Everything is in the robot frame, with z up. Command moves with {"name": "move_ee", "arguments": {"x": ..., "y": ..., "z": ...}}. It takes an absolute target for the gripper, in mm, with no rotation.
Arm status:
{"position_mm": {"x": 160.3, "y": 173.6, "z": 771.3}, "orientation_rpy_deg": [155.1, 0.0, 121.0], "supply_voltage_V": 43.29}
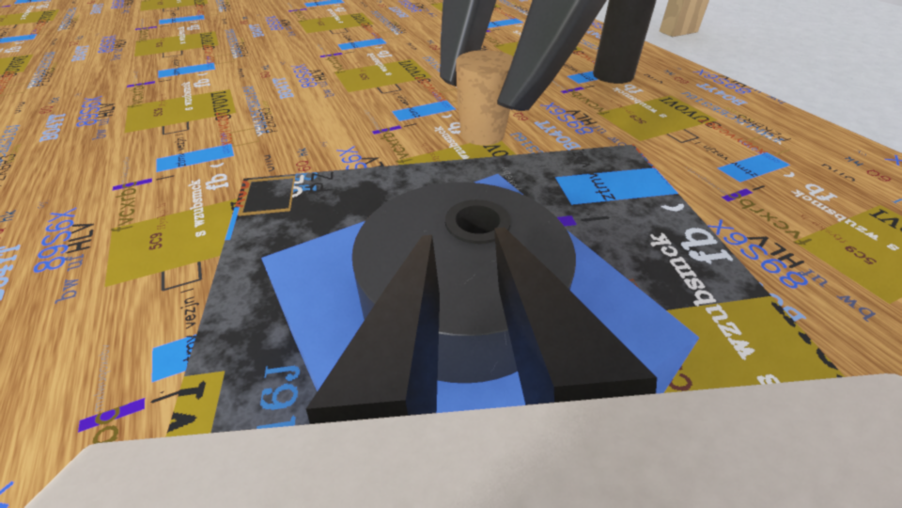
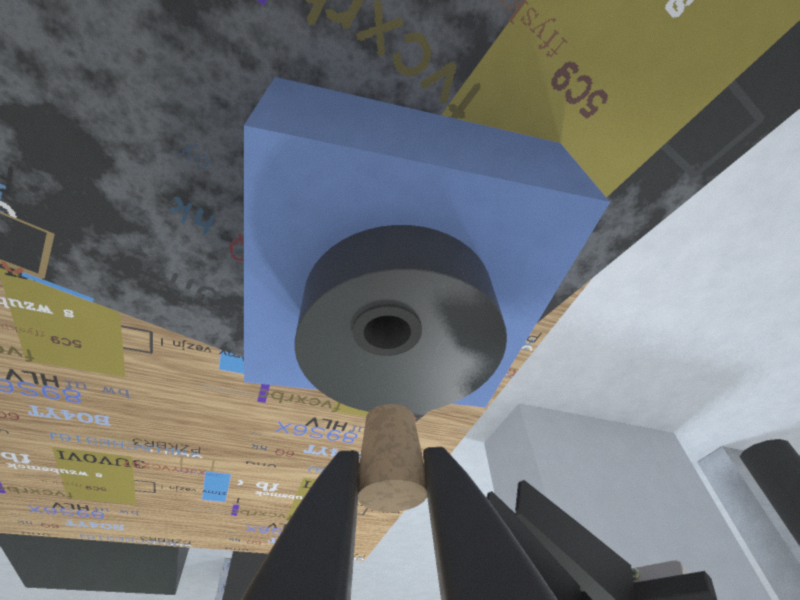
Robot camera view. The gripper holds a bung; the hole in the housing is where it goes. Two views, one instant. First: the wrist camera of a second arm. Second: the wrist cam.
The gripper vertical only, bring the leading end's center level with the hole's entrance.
{"name": "move_ee", "arguments": {"x": 160.3, "y": 173.6, "z": 728.4}}

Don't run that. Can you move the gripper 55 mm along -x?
{"name": "move_ee", "arguments": {"x": 105.3, "y": 173.6, "z": 771.3}}
